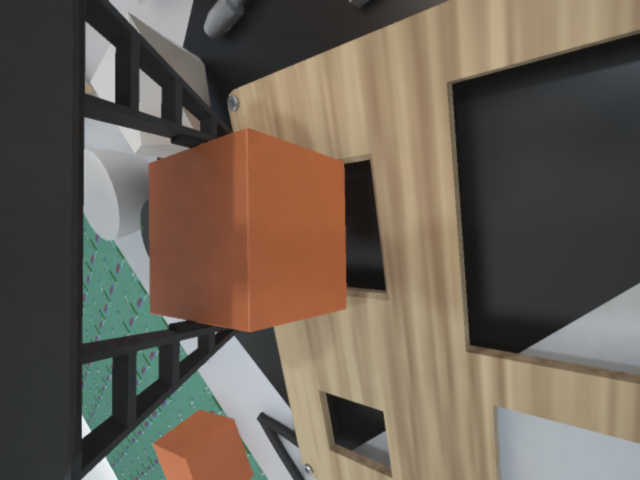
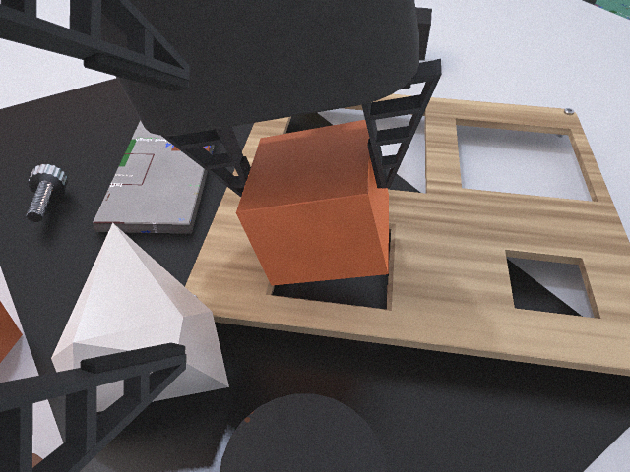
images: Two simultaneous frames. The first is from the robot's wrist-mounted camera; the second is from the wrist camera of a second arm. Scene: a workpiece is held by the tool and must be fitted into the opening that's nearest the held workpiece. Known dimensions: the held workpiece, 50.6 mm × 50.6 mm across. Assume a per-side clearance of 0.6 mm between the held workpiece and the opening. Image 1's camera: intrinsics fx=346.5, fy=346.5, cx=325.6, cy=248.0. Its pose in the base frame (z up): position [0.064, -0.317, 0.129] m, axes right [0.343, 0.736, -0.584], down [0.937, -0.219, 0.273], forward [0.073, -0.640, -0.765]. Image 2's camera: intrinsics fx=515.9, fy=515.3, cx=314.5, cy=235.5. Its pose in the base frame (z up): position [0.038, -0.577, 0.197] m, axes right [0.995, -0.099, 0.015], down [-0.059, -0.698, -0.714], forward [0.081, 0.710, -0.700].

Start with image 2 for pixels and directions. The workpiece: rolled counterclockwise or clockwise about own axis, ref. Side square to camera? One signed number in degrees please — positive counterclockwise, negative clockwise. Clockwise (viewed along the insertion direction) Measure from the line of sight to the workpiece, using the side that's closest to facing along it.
-17
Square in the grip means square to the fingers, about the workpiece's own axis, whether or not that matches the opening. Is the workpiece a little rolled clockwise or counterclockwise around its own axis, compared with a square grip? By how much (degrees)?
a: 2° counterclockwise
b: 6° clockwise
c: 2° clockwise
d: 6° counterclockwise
a
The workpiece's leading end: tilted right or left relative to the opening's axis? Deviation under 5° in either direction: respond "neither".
Right
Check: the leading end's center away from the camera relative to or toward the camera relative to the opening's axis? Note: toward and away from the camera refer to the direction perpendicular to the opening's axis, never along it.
Toward
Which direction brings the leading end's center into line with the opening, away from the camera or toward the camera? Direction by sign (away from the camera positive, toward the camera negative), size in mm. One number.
2.8
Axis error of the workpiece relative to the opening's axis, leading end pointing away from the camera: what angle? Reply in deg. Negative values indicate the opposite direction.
-1
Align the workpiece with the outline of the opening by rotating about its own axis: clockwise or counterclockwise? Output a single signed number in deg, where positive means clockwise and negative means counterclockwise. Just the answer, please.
2
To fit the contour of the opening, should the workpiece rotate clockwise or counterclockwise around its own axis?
Clockwise
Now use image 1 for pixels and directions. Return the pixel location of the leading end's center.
(292, 238)
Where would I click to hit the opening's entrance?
(321, 231)
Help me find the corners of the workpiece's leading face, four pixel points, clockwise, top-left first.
(248, 182), (344, 162), (347, 308), (249, 299)
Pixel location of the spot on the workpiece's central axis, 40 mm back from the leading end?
(199, 234)
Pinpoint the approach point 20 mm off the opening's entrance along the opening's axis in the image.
(289, 244)
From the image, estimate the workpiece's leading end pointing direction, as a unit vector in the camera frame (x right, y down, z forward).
[0.61, 0.00, 0.79]
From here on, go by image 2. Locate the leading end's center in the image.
(333, 238)
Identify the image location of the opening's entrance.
(335, 257)
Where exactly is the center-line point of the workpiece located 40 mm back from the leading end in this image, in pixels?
(309, 168)
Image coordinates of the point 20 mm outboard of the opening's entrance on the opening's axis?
(337, 226)
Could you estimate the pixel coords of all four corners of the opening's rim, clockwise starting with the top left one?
(291, 215), (391, 226), (387, 306), (270, 292)
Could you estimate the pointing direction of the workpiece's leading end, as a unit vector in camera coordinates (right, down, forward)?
[0.26, 0.71, 0.65]
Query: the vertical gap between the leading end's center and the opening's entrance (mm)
15.0 mm
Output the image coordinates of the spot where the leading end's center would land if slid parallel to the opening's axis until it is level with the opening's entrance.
(331, 261)
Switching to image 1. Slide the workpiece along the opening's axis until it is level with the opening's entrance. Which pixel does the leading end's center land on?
(315, 229)
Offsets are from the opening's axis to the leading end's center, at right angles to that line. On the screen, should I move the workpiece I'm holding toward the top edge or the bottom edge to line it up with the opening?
bottom
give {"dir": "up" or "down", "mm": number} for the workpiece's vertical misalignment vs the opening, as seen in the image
{"dir": "up", "mm": 1.9}
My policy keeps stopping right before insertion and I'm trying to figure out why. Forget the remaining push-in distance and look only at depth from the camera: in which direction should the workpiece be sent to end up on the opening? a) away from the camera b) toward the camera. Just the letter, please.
b
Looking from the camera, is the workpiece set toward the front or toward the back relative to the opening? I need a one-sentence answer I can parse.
It is set toward the back.
